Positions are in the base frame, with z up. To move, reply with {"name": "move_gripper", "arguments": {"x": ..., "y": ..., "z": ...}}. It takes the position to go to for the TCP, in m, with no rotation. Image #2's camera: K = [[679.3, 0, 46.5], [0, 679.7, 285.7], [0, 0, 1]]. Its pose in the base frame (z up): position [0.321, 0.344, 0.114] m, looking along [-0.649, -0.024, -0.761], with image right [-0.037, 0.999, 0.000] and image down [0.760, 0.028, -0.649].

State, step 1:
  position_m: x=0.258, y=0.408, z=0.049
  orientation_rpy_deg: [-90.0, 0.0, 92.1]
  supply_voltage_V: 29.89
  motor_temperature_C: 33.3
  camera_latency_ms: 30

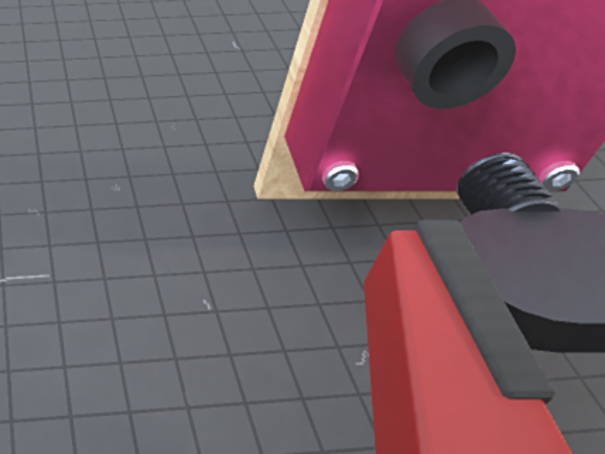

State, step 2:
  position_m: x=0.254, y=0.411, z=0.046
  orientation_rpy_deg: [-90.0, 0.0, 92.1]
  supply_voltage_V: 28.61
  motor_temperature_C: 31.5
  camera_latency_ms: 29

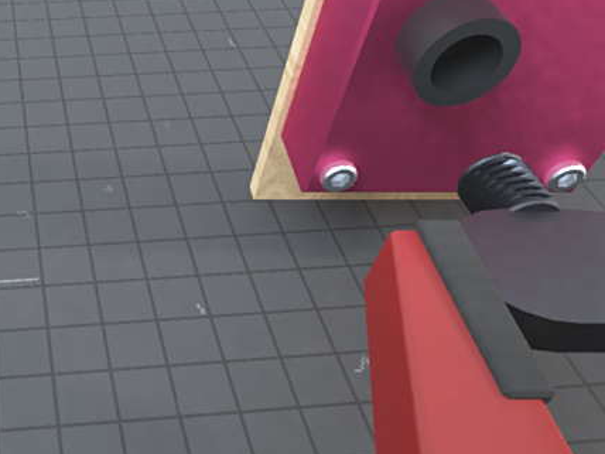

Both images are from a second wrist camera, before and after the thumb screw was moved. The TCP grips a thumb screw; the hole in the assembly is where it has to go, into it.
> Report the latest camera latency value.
29 ms
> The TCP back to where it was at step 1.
{"name": "move_gripper", "arguments": {"x": 0.258, "y": 0.408, "z": 0.049}}
